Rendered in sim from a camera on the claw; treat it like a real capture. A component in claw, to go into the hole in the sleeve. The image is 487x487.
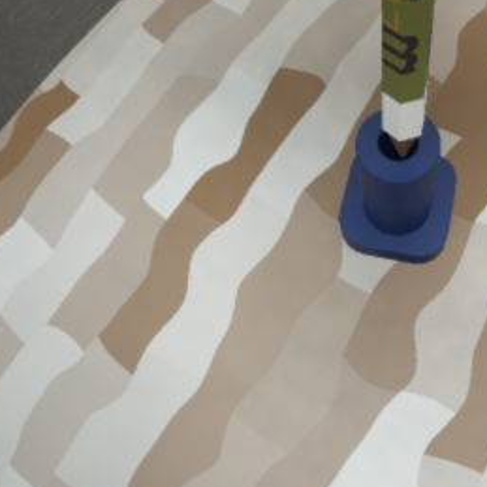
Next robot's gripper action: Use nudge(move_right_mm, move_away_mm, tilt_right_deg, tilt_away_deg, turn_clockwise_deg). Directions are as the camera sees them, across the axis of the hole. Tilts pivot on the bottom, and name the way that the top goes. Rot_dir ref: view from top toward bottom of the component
nudge(-1.2, 4.5, 0, -5, 0)
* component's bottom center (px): (402, 155)
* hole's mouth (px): (398, 142)
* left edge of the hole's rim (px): (377, 141)
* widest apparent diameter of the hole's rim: 42 px
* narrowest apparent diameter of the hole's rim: 37 px
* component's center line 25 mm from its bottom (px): (404, 99)
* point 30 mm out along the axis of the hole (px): (399, 81)
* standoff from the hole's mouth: 1.4 mm
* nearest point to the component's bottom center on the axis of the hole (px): (398, 140)
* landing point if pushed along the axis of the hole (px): (402, 157)
